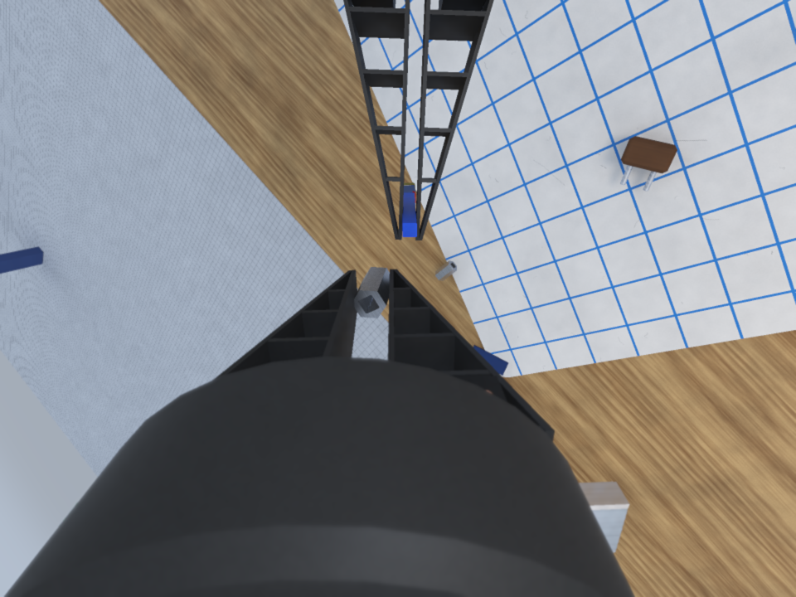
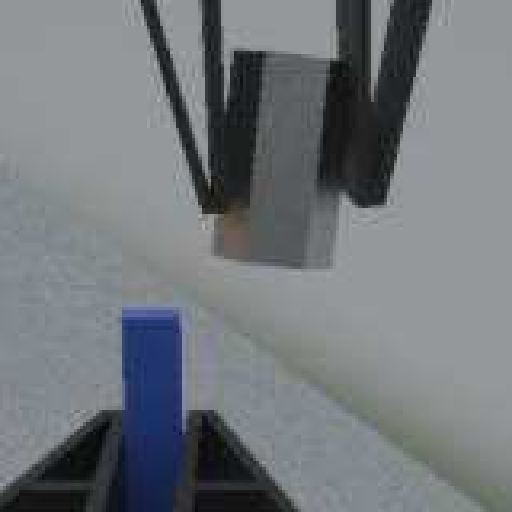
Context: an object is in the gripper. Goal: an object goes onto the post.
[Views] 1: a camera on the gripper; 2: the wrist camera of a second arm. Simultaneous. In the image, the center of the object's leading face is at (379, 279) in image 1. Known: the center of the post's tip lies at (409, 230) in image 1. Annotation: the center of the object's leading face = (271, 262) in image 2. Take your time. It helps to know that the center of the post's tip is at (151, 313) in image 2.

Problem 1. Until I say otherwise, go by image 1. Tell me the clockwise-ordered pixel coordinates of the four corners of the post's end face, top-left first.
(402, 223), (416, 222), (416, 236), (402, 237)

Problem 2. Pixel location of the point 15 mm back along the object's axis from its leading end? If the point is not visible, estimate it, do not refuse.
(372, 294)

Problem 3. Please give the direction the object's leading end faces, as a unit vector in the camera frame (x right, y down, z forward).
[0.12, -0.46, 0.88]

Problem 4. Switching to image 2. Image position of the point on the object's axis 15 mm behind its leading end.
(286, 134)

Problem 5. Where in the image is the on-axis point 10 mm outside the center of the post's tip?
(148, 217)

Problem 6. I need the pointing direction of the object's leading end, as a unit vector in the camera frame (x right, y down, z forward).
[-0.11, 0.97, 0.23]

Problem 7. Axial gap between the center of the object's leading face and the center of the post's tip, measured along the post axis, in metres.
0.002 m

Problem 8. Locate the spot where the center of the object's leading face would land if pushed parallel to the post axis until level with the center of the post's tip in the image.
(271, 281)

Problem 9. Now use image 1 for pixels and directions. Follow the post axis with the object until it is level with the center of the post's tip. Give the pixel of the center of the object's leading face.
(379, 277)

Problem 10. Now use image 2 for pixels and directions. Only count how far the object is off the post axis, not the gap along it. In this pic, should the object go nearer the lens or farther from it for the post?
Nearer

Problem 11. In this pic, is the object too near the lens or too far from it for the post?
Too far

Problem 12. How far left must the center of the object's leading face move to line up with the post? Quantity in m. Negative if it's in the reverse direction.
0.014

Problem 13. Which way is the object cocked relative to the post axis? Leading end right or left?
left

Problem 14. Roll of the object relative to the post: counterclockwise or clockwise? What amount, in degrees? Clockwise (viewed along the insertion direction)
28° counterclockwise

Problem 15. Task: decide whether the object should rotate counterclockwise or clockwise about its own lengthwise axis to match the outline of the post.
clockwise

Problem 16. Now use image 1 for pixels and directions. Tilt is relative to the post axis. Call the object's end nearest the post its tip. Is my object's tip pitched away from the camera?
No.

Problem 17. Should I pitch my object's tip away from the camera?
Yes.
